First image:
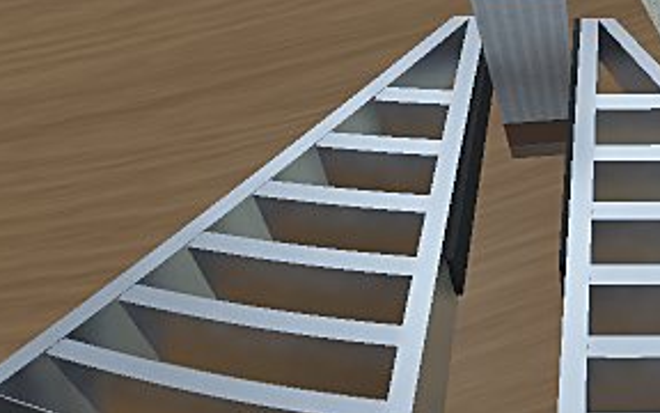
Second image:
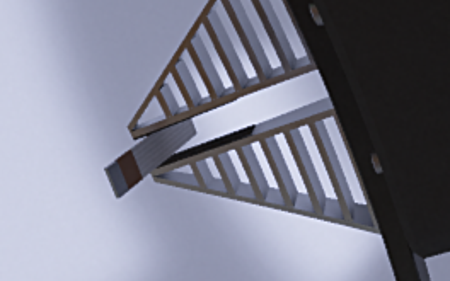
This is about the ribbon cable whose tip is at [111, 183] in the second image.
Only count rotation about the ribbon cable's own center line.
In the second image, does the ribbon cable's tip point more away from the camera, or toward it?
toward
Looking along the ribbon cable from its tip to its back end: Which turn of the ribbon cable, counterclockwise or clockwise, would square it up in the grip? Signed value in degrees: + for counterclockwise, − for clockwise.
7
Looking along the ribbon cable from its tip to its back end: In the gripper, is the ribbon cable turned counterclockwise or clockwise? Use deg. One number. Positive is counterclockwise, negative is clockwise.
-7
